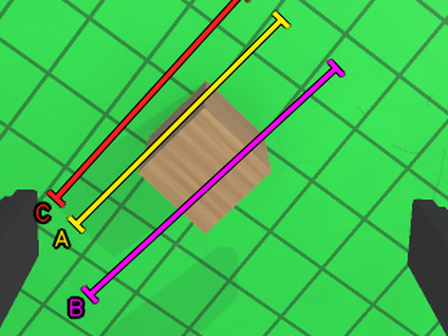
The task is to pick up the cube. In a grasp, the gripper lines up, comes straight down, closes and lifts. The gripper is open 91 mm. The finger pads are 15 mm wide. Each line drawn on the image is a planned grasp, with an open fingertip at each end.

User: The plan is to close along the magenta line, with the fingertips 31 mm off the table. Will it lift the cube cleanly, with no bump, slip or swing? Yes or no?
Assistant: No
